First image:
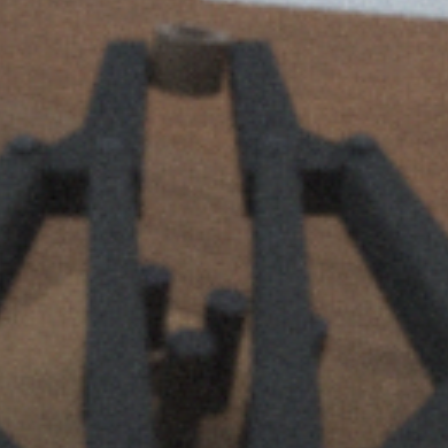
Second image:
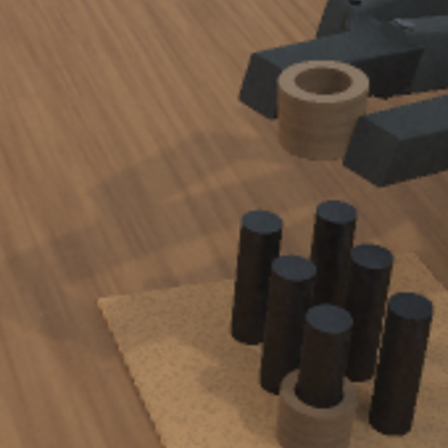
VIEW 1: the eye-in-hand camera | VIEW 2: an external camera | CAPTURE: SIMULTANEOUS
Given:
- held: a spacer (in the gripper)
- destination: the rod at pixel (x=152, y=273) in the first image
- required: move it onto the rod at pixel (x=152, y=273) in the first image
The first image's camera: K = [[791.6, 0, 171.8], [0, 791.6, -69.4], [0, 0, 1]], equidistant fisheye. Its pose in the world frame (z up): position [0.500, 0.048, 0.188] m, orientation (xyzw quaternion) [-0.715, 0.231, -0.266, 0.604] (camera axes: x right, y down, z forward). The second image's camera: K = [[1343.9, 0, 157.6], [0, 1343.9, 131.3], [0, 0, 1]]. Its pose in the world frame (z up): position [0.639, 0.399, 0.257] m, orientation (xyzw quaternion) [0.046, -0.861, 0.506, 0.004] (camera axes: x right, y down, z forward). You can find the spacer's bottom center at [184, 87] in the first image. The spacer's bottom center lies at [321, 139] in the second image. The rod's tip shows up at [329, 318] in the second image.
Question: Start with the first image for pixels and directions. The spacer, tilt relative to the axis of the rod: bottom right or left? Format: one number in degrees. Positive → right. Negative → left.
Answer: -2

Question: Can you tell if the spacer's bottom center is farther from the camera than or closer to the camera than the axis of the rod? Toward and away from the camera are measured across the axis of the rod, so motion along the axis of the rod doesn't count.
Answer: Farther

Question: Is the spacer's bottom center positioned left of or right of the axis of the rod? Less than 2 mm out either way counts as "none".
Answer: Right

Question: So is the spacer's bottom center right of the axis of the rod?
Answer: Yes
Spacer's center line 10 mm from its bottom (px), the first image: [191, 44]
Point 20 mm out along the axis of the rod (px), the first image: [160, 200]
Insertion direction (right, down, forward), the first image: [-0.10, 0.99, 0.13]
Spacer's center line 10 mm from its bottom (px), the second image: [322, 93]
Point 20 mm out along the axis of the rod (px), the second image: [340, 240]
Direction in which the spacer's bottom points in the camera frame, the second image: [0.03, 0.86, 0.50]
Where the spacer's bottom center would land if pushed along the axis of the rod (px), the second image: [297, 326]
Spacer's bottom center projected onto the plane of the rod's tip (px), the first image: [164, 259]

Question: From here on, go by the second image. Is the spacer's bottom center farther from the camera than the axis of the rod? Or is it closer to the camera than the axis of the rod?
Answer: Closer

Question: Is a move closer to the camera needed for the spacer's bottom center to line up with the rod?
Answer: No

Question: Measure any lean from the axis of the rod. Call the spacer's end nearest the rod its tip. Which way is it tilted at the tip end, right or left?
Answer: right

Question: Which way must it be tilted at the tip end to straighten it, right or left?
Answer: left
